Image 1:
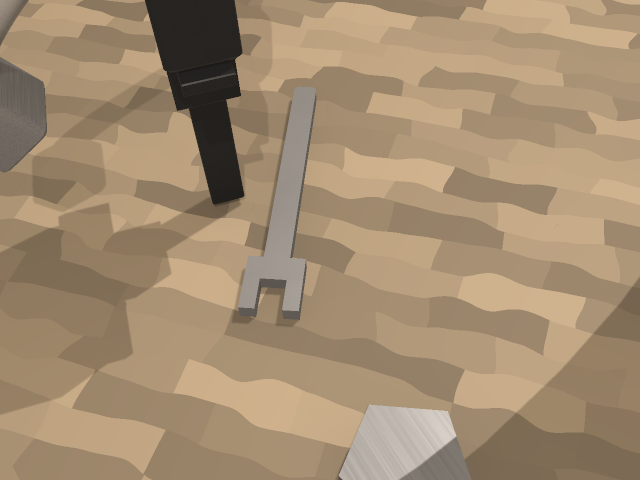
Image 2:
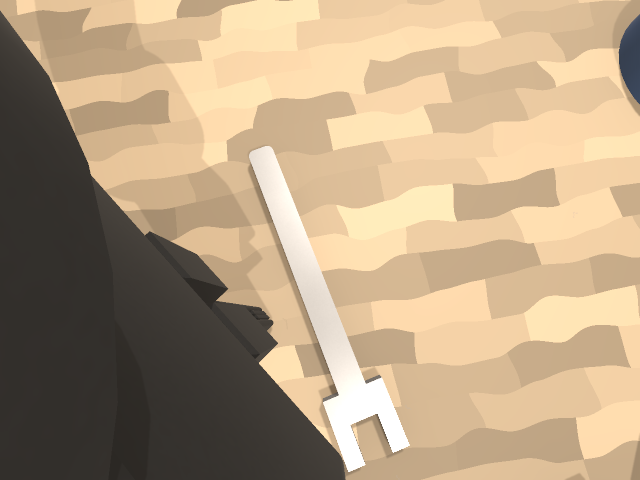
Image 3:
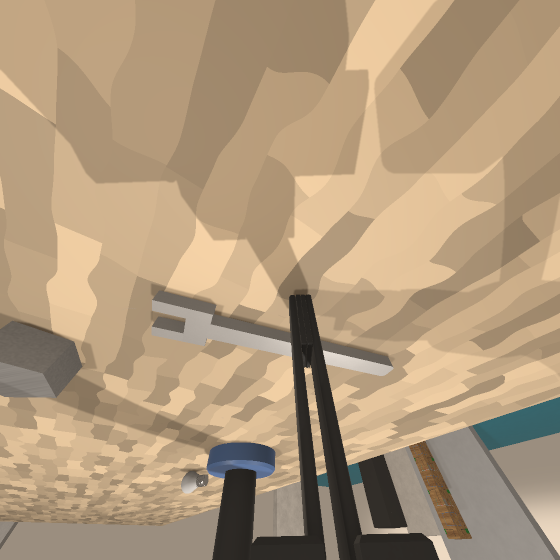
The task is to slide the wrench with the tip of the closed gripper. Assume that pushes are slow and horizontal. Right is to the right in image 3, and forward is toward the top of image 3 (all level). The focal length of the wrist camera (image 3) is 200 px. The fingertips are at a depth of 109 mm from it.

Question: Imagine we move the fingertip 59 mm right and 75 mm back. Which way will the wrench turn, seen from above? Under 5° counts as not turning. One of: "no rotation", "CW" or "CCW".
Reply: CW

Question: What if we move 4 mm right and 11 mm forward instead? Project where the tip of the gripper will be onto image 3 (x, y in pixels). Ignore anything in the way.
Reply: (309, 291)

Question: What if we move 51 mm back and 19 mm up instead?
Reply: (297, 387)

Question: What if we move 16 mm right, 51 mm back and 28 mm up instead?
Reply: (325, 402)

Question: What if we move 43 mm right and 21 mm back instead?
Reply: (367, 330)
